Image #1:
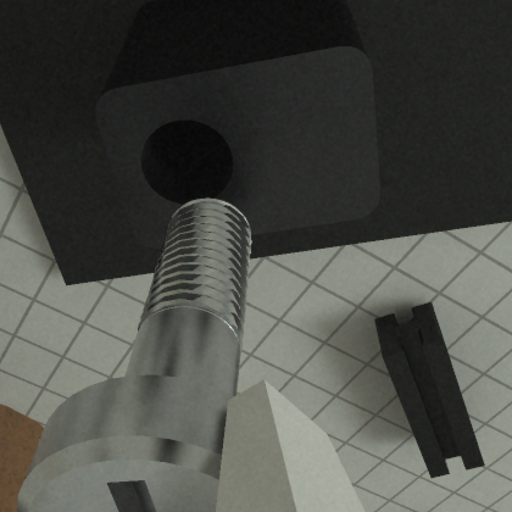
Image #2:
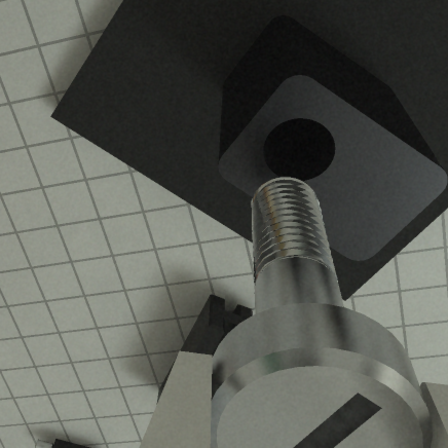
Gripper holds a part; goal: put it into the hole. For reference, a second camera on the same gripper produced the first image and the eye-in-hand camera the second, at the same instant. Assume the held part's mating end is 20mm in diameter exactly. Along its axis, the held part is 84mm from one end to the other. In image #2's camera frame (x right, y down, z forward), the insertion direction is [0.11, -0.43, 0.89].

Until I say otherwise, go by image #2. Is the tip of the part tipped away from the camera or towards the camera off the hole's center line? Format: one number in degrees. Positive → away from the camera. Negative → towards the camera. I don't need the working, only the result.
+3

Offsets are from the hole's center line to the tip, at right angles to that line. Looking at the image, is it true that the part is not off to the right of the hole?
Yes

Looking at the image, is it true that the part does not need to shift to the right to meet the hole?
No

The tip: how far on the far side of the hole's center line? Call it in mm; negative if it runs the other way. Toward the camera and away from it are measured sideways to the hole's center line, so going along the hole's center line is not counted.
+11.1

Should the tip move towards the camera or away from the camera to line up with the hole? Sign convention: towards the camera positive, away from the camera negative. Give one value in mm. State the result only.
+11.1
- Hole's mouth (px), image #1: [187, 163]
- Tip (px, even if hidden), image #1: [209, 233]
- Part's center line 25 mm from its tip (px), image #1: [198, 295]
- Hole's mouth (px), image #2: [299, 150]
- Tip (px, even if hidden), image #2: [284, 204]
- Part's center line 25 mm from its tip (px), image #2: [290, 250]
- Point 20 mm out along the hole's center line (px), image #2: [305, 183]
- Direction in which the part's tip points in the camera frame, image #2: [0.12, -0.38, 0.92]
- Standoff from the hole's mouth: 11.6 mm
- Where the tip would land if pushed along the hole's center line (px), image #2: [281, 184]
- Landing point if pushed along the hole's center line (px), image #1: [212, 208]

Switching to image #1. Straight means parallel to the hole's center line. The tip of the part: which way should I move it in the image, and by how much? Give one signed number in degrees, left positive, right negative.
3°

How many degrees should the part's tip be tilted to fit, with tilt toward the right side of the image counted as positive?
-3°
